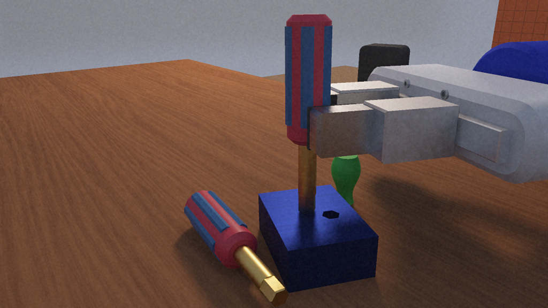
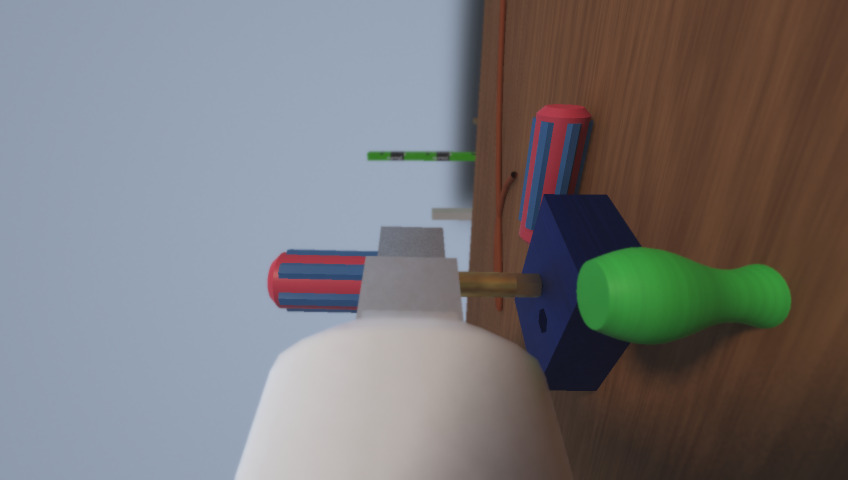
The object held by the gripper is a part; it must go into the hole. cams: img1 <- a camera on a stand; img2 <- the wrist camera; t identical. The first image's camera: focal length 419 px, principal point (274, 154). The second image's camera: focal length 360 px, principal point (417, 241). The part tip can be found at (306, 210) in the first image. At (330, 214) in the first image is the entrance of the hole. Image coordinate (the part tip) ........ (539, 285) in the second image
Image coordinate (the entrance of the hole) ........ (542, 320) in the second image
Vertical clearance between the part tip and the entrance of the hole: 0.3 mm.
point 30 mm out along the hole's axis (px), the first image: (332, 161)
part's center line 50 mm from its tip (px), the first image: (307, 120)
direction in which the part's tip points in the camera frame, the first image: [0.02, 0.95, 0.32]
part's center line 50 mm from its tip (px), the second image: (408, 282)
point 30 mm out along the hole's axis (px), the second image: (461, 320)
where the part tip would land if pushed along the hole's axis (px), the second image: (540, 285)
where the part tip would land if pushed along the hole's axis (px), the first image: (306, 211)
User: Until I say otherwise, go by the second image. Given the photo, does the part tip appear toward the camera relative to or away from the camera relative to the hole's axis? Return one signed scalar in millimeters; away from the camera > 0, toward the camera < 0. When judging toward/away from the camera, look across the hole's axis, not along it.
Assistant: 1.1
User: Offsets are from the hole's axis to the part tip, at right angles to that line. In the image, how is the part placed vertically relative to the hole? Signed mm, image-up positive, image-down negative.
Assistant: +13.0 mm
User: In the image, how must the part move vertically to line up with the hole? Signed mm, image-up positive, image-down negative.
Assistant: -13.0 mm
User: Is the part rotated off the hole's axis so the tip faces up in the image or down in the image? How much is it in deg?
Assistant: down, 1°
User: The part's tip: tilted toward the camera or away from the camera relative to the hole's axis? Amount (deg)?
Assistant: away, 2°
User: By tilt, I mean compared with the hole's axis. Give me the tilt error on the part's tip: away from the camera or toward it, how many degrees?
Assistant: Away from the camera, 2°
